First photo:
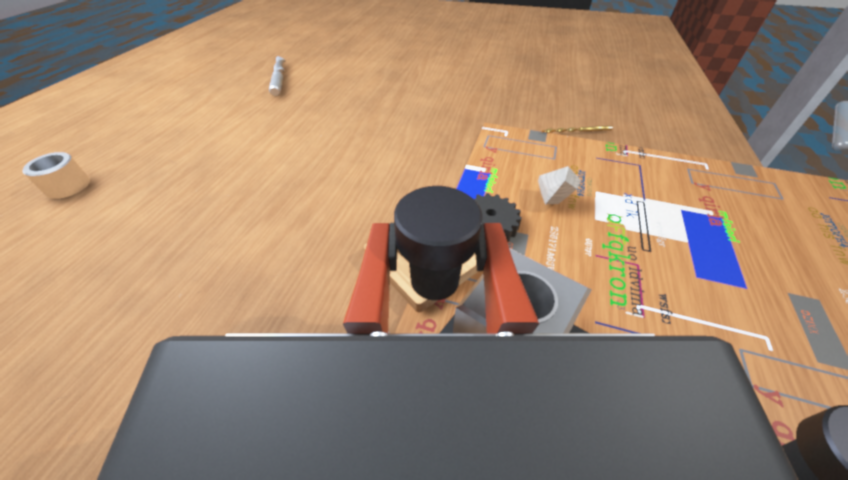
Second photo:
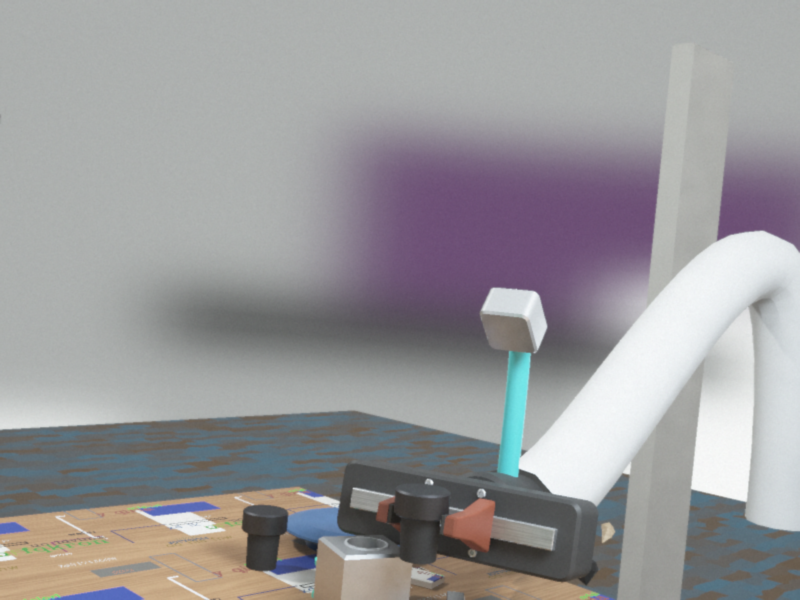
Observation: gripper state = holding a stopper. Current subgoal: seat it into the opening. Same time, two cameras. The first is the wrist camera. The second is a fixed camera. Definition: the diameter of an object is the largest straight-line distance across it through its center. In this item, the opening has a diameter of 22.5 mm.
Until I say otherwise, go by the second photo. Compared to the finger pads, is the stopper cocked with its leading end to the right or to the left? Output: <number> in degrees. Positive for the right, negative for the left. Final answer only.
0
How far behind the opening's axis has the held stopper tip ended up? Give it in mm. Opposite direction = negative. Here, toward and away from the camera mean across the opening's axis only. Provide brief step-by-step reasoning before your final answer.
The second photo: leading end at (417, 558), opening at (366, 542)
The first photo: leading end at (434, 280), opening at (526, 295)
Let g be the gap along the axis, d the offset away from the second photo's camera, and s the offset to the right in the second photo
s ≈ 29.6 mm
In the second photo it looks -6.1 mm out along the axis: 0.96 g + 0.27 d - 0.01 s = -6.1
In the first photo it looks -36.3 mm across the axis (right is positive): 0.8 d - 0.6 s = -36.3
Solving: g = 0.5 mm, d = -23.2 mm
Answer: -23.2
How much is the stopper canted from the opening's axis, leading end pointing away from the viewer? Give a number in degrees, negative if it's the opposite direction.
0
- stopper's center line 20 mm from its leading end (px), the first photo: (436, 248)
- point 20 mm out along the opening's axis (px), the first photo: (537, 264)
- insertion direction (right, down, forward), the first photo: [0.00, 0.69, 0.72]
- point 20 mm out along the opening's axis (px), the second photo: (369, 508)
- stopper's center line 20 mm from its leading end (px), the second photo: (420, 522)
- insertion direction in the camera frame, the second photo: [-0.09, 1.00, 0.03]
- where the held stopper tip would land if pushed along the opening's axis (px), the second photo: (417, 559)
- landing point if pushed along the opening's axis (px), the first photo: (434, 280)
